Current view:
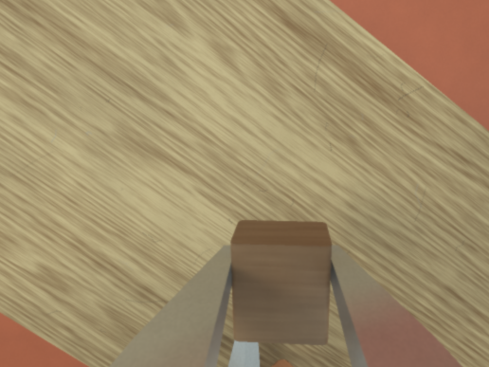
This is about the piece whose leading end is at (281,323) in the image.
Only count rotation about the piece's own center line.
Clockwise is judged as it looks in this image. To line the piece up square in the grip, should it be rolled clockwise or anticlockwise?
anticlockwise

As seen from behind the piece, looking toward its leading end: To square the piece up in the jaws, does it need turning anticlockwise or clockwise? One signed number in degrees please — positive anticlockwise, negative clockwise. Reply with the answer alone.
3

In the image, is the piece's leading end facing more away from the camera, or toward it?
away
